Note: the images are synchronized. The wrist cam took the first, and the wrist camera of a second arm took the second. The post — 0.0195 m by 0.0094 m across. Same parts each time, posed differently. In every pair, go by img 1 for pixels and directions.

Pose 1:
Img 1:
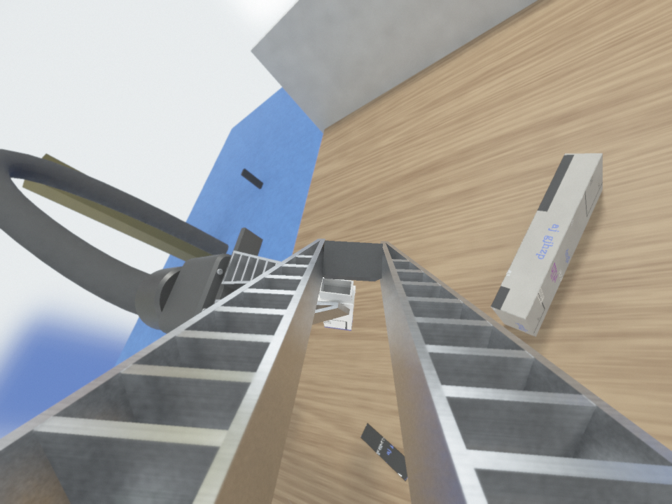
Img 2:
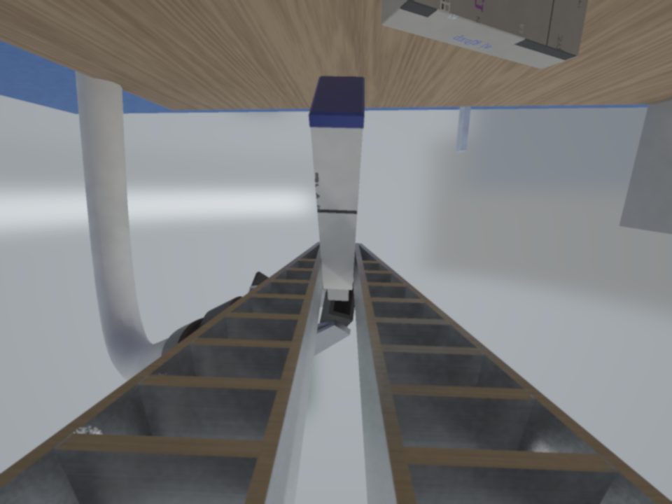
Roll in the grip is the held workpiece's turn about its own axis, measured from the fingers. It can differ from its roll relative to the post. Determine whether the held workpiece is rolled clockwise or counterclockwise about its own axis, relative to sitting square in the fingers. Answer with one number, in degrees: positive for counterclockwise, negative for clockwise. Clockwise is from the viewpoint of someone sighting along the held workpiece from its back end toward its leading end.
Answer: 0
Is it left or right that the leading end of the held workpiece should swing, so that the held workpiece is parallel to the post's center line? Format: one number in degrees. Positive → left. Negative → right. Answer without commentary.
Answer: -1
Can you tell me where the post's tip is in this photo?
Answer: (336, 286)
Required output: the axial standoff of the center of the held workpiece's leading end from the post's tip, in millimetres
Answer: 26.9 mm

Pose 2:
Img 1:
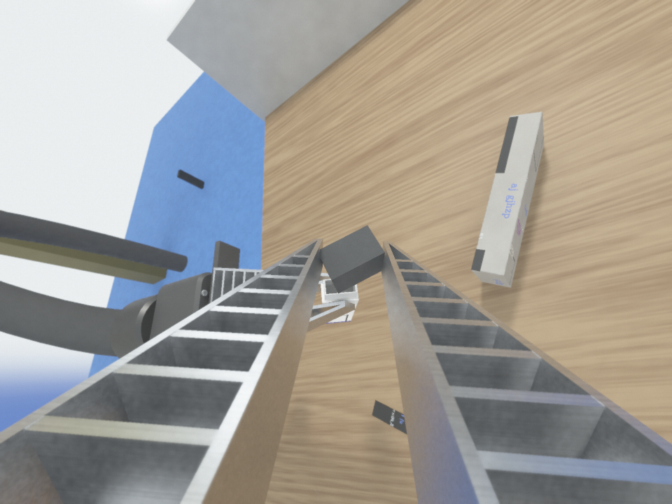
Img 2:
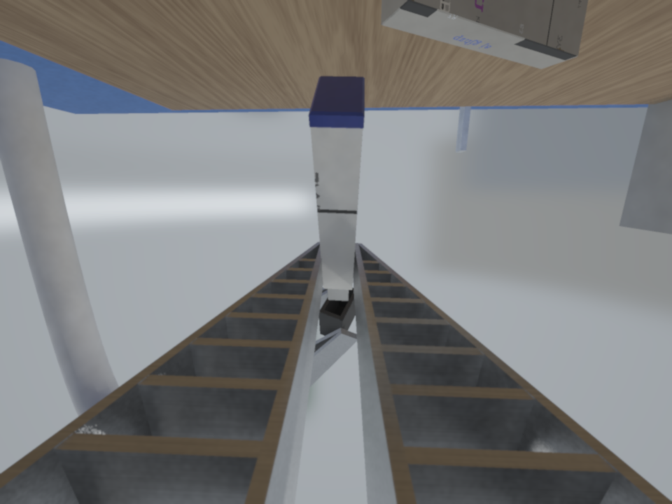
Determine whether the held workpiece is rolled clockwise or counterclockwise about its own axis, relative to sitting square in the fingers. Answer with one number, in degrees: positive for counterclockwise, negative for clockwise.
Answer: 30
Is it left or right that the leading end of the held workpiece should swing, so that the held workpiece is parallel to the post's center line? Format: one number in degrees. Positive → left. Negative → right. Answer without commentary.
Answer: 8
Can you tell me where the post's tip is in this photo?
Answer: (340, 285)
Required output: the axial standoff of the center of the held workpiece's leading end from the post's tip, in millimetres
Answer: 27.1 mm
